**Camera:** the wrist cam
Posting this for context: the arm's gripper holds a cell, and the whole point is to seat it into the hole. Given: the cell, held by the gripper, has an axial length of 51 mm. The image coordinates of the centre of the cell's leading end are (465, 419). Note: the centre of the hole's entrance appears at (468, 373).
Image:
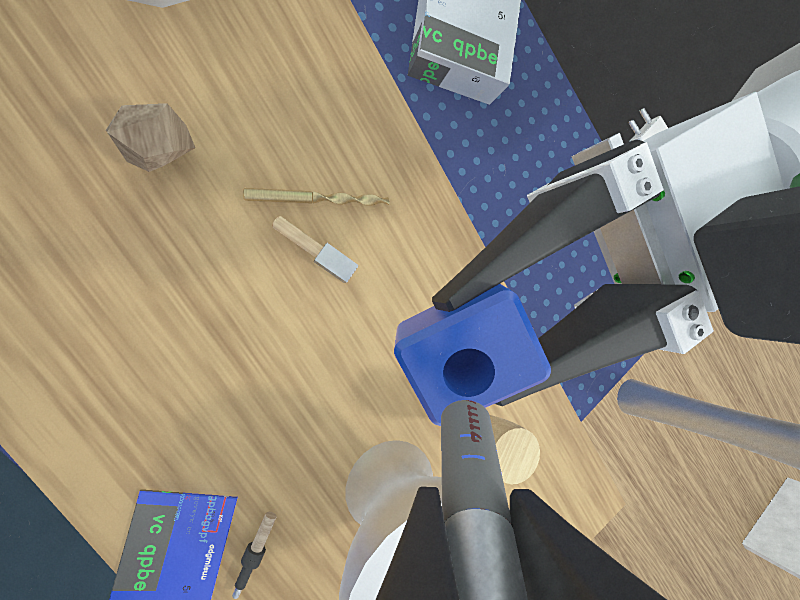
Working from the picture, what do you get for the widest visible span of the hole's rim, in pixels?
52 px
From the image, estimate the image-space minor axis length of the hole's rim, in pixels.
48 px
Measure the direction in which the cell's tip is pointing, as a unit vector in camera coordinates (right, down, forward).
[0.10, -0.37, 0.92]
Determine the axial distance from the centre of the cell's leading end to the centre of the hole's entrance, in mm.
12 mm
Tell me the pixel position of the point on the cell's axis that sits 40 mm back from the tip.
(481, 568)
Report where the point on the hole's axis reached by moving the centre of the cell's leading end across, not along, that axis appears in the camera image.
(476, 390)
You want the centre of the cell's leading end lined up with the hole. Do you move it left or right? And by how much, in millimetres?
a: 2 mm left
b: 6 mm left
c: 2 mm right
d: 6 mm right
d
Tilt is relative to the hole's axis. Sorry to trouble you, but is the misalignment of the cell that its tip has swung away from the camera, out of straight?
No
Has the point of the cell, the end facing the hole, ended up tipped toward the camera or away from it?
Toward the camera
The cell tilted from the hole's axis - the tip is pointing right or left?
Right
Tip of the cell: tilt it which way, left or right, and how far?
7° to the left
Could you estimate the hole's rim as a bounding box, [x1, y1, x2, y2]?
[443, 348, 494, 396]
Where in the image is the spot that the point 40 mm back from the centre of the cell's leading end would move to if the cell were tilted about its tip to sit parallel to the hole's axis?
(500, 541)
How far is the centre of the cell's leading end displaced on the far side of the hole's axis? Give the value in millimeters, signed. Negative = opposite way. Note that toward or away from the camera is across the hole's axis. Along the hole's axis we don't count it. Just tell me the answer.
8
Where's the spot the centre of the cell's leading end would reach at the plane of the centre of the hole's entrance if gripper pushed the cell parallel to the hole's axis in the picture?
(459, 398)
